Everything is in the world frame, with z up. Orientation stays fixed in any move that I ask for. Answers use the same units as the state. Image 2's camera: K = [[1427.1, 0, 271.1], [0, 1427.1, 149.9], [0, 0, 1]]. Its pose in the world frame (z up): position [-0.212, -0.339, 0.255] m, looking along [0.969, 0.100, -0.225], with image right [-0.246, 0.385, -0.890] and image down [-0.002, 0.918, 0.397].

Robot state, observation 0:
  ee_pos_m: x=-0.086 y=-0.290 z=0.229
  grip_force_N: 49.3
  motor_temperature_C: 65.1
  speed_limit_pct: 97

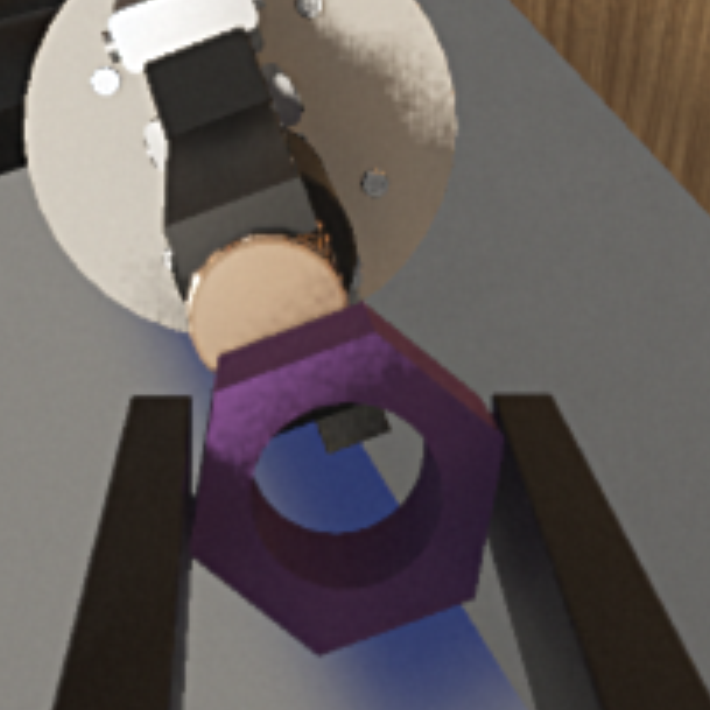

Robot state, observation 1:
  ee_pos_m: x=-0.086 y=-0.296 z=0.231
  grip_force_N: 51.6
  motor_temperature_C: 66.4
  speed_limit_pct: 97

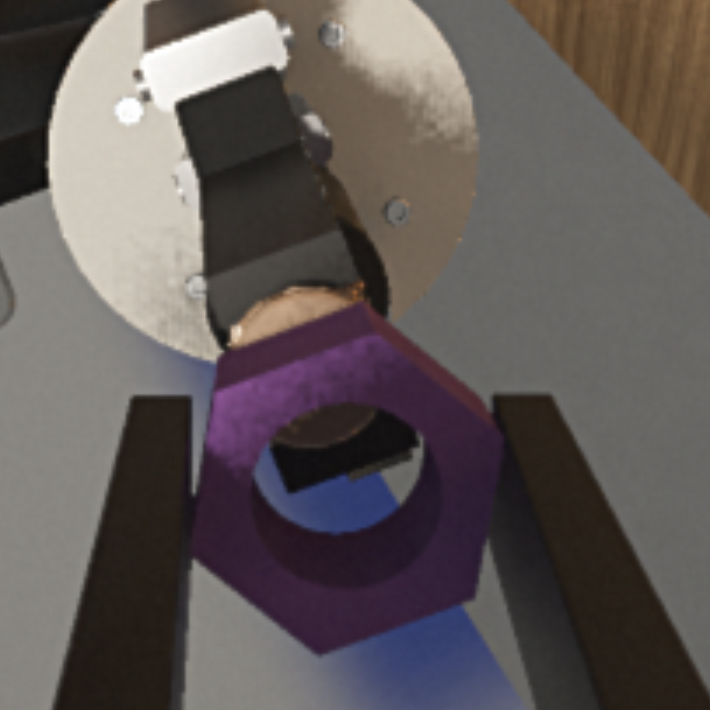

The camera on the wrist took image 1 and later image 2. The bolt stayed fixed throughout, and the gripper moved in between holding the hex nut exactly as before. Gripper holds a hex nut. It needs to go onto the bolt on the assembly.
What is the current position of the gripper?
x=-0.086 y=-0.296 z=0.231
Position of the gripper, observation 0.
x=-0.086 y=-0.290 z=0.229
